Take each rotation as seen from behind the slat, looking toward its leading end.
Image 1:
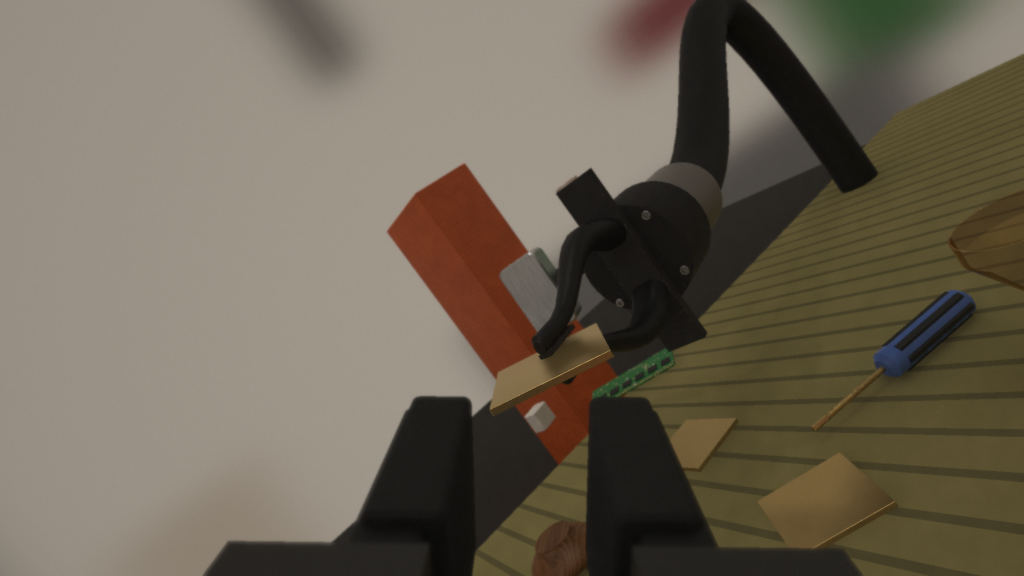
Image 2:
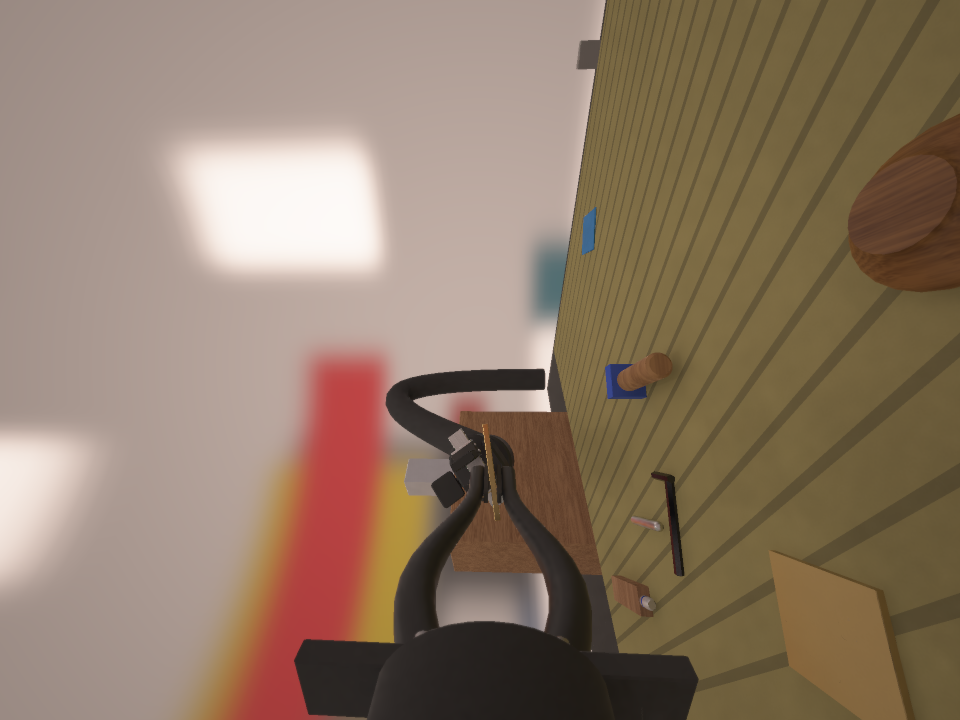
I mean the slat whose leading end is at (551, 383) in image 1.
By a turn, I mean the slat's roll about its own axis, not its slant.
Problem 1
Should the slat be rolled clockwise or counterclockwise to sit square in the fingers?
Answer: clockwise
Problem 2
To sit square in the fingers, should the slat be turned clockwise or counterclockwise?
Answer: clockwise
